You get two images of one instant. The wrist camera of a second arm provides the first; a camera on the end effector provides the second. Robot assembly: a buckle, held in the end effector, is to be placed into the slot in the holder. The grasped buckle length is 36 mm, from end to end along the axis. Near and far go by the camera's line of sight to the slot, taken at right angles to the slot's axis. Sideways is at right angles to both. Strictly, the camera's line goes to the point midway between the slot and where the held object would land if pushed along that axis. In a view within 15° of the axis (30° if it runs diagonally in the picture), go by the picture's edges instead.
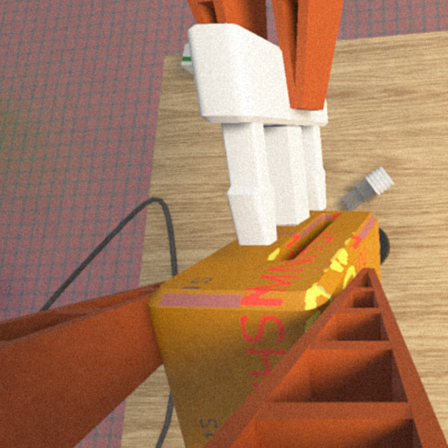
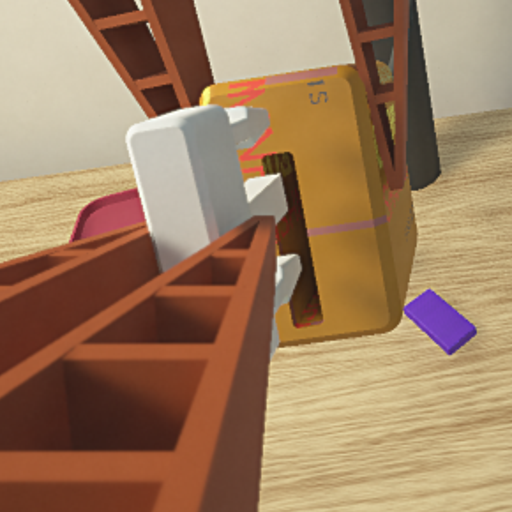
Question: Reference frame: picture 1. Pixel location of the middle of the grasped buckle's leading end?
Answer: [291, 222]
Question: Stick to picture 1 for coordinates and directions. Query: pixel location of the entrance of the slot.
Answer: [310, 231]
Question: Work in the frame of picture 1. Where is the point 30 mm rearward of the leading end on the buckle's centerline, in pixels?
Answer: [276, 85]
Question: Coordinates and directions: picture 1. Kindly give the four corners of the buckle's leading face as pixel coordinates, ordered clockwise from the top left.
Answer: [237, 245], [305, 207], [326, 207], [268, 245]
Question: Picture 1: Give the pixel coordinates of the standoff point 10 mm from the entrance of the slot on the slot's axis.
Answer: [306, 196]
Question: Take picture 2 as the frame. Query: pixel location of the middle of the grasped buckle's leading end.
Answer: [269, 193]
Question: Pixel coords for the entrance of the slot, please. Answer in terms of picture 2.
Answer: [293, 241]
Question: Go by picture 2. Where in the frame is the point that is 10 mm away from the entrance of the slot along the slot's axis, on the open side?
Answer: [278, 258]
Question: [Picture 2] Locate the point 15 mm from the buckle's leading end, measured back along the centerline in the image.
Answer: [243, 219]
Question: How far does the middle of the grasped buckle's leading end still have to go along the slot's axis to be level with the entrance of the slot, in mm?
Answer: 6.6 mm
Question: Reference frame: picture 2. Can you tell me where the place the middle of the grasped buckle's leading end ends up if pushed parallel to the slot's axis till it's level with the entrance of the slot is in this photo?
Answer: [279, 186]
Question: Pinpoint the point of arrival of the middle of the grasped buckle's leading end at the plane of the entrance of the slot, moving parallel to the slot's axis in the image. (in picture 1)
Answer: [294, 248]
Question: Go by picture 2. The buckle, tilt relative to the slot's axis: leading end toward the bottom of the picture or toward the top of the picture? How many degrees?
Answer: Up, 3 degrees
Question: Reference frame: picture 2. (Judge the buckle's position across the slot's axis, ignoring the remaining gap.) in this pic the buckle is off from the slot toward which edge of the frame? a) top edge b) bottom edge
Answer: a
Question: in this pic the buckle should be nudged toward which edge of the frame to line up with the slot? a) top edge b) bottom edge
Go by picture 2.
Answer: b
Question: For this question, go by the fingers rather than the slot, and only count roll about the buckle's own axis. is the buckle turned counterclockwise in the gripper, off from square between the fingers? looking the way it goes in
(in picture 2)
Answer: yes
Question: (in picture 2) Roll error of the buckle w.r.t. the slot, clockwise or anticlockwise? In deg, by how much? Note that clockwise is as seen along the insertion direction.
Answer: Anticlockwise, 1 degree
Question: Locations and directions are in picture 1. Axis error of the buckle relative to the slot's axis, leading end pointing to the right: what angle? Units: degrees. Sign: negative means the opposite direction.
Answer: -1
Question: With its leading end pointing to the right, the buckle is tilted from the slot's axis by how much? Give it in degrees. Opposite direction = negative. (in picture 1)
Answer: -1
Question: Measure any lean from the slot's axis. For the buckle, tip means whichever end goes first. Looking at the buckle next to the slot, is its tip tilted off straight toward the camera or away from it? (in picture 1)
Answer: Its tip is tilted off toward the camera.
